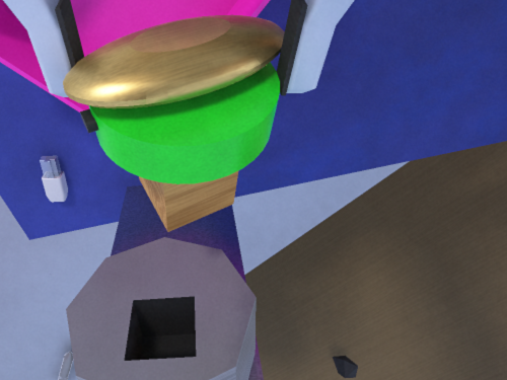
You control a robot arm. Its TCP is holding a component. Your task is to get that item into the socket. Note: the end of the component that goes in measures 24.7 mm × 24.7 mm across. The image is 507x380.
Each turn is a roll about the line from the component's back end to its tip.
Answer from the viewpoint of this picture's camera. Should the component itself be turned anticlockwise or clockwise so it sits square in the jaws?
clockwise

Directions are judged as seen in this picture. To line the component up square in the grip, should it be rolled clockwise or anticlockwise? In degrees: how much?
26° clockwise

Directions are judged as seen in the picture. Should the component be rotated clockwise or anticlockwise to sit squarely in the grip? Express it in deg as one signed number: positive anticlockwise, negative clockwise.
-26

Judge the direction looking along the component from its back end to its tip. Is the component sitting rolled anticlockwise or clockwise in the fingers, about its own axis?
anticlockwise
